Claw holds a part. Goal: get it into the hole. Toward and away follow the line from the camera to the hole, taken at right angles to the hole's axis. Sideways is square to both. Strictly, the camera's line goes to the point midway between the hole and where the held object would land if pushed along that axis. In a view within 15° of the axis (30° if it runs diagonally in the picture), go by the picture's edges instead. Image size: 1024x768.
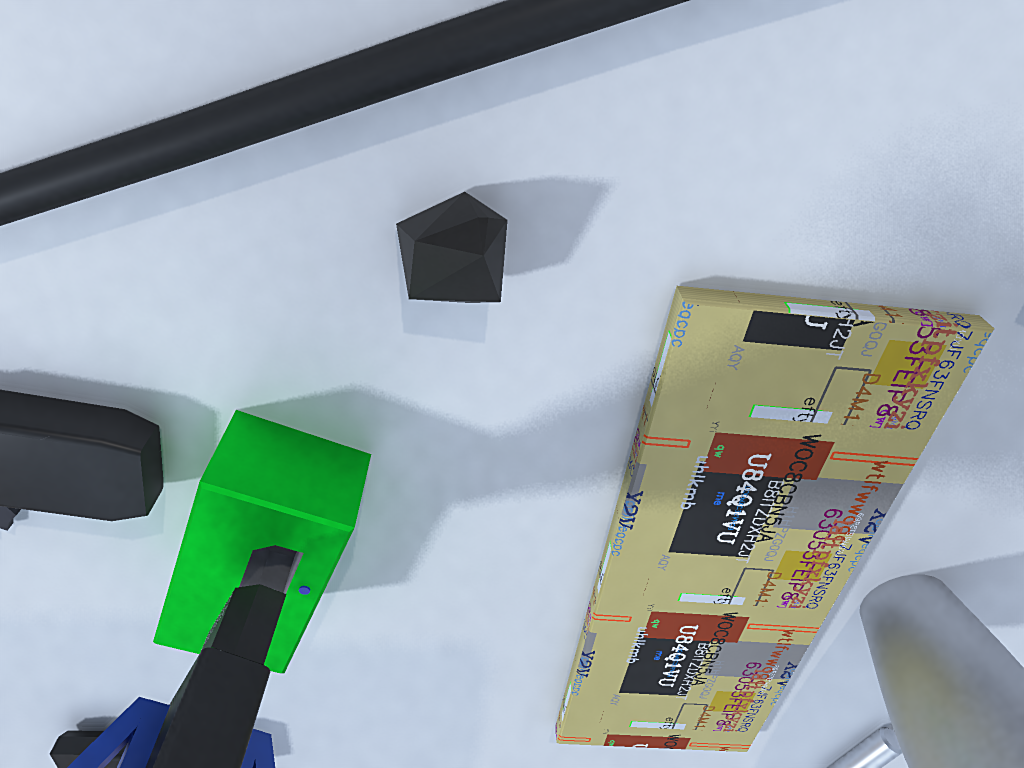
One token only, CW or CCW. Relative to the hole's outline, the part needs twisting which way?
CCW
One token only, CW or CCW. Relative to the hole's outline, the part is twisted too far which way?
CW
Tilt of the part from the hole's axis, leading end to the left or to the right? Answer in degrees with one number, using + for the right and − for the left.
0.9
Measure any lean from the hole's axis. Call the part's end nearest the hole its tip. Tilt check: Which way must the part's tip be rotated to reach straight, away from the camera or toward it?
The tip must be rotated 3.6° toward the camera.
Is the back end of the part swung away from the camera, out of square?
No
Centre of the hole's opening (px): [267, 579]
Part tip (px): [244, 617]
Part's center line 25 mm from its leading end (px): [189, 763]
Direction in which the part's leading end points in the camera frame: [-0.03, -0.52, 0.86]
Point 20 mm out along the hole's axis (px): [232, 681]
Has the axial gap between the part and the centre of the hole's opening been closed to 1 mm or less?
No
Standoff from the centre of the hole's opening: 8.7 mm
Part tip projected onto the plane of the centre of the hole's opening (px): [258, 576]
